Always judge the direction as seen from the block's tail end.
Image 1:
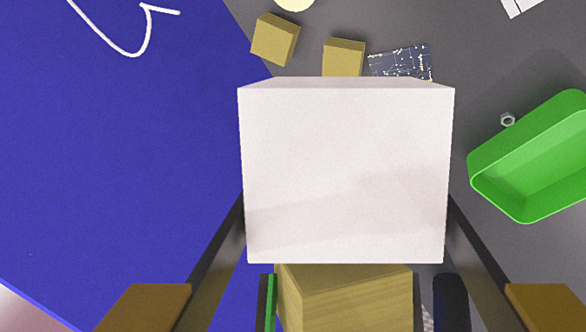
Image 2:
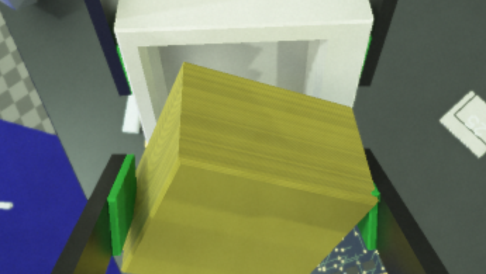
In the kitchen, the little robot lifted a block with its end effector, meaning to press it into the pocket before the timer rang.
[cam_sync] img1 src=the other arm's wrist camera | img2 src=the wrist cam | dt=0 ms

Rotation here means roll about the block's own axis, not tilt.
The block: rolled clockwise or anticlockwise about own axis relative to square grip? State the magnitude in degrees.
22.3 degrees clockwise
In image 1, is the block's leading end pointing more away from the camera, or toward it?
toward
